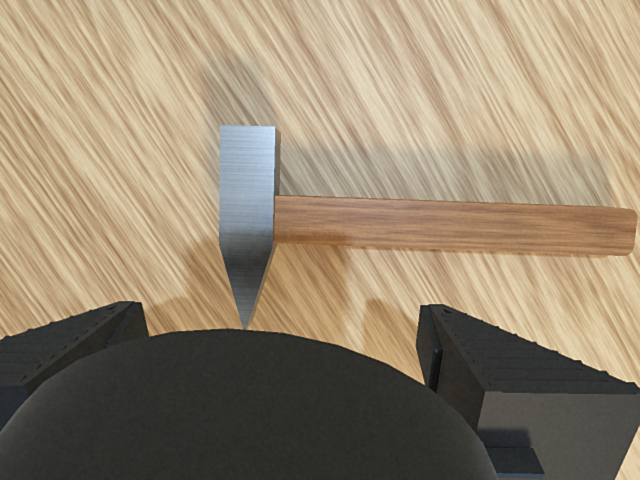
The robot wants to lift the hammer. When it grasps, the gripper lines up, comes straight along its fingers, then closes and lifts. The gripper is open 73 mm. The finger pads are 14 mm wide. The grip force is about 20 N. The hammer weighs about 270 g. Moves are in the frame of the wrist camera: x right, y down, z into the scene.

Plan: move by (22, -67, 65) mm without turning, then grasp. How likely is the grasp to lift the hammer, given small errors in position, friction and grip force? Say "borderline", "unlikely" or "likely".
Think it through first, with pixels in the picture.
Open fingertips: (260, 133) and (437, 133)
Their height above the table: 11 mm
Way in: a finger hits the hammer at (250, 159).
Answer: unlikely

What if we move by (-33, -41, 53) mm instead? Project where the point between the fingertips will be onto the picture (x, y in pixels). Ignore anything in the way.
(207, 192)

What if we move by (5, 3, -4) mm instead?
(298, 337)

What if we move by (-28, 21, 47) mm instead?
(216, 356)
